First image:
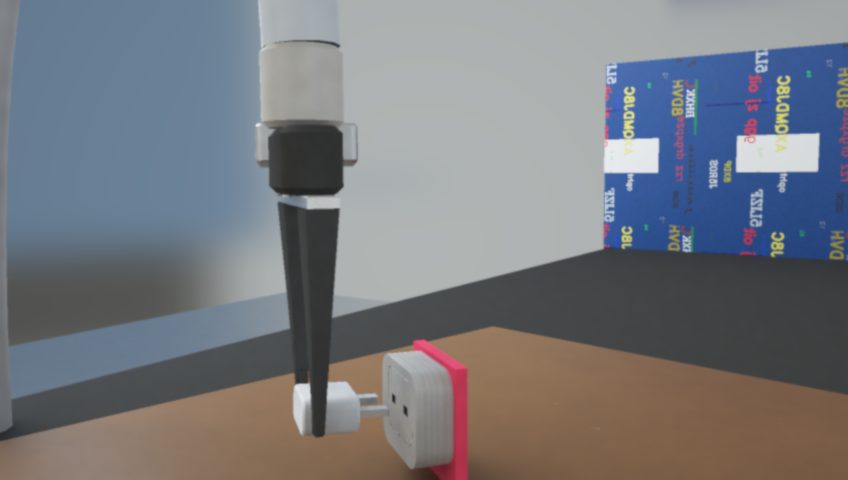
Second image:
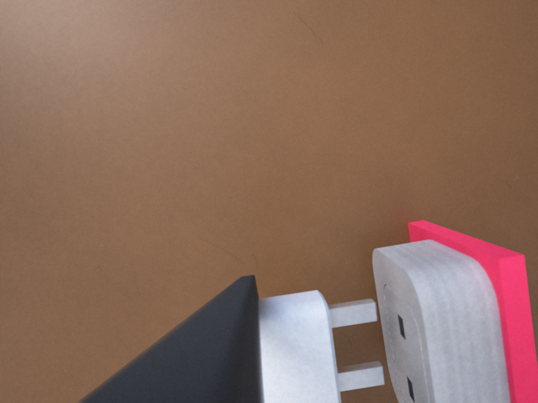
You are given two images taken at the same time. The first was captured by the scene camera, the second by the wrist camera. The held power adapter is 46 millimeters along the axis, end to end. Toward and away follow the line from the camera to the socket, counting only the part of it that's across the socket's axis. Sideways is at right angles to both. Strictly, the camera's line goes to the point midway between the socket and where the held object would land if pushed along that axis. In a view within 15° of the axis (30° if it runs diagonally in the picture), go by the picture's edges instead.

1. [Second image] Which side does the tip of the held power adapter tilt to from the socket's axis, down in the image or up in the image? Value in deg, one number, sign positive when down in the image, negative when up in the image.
0.5
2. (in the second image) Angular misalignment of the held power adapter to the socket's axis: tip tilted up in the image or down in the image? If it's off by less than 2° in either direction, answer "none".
none
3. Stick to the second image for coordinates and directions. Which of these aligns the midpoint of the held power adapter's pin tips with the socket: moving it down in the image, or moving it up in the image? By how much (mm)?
down, 7 mm
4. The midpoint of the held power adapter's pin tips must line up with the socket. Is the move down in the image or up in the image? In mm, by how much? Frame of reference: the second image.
down, 7 mm
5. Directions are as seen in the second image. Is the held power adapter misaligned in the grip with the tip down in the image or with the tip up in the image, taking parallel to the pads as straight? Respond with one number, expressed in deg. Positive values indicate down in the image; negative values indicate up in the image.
1.8
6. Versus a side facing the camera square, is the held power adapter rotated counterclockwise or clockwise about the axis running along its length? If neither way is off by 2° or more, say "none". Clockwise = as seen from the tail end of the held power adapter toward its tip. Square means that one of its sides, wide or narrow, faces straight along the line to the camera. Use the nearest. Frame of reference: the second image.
clockwise
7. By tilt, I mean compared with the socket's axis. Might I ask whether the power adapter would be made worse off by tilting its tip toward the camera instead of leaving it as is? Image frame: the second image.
No
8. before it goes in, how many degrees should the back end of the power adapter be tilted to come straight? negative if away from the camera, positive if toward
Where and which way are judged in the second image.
-3.0°
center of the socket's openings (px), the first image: [399, 404]
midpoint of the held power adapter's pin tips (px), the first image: [382, 404]
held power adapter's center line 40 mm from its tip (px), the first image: [309, 408]
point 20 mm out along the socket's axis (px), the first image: [364, 408]
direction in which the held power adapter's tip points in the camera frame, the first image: [0.95, 0.01, 0.30]
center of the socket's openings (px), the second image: [406, 358]
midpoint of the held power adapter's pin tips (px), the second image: [379, 341]
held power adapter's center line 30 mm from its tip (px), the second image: [290, 354]
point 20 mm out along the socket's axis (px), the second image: [346, 368]
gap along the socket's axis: 8 mm
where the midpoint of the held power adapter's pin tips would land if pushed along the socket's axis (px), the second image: [402, 337]
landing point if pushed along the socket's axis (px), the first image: [395, 402]
